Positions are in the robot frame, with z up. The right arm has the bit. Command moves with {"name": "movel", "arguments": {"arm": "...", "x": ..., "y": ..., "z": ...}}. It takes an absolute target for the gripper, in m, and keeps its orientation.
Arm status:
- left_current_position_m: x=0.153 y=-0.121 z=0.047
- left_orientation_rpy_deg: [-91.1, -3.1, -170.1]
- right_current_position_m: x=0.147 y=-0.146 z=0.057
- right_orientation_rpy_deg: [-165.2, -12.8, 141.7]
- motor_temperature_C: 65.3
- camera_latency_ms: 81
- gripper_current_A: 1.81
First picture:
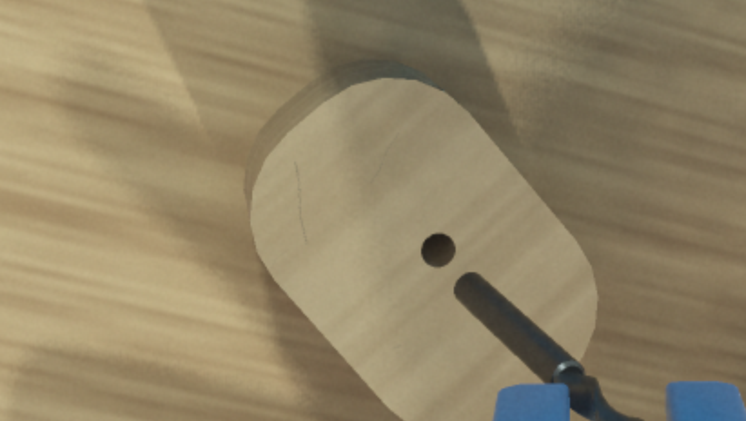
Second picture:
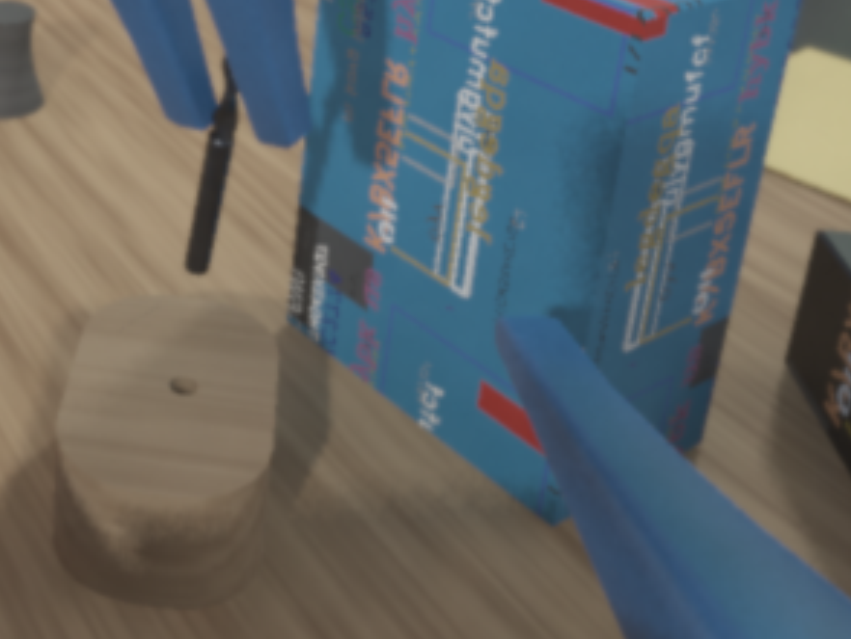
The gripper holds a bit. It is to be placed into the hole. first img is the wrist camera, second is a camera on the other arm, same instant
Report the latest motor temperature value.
65.3 C
